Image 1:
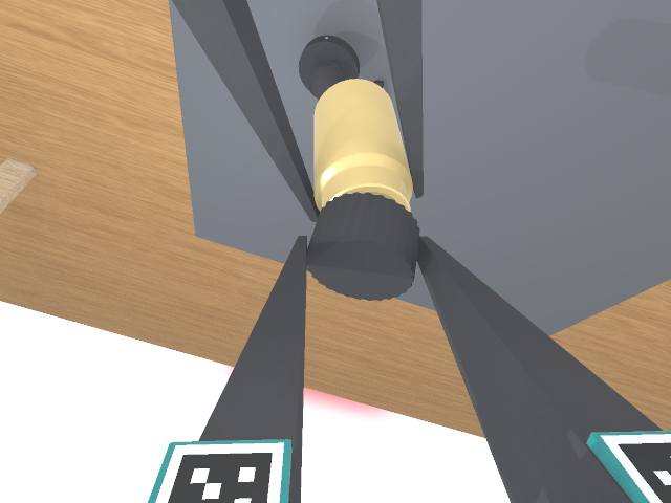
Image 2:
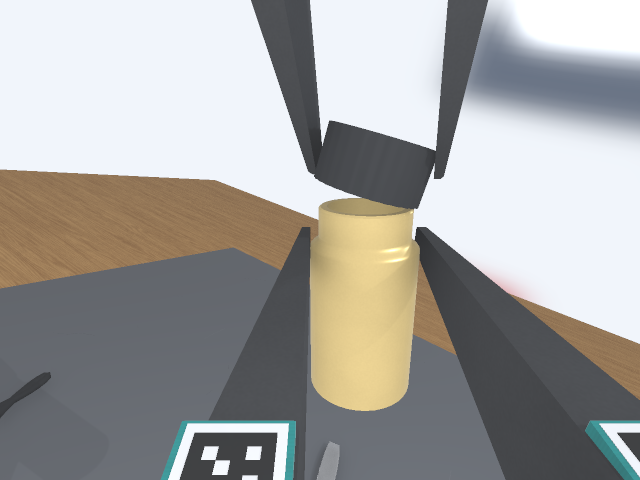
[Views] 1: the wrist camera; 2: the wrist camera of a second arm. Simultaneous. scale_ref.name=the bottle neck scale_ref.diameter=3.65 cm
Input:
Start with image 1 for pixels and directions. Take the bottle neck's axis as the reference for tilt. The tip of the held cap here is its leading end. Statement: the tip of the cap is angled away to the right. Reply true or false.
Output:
true
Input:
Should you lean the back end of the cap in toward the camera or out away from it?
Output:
toward
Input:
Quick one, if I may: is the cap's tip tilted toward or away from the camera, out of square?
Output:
Toward
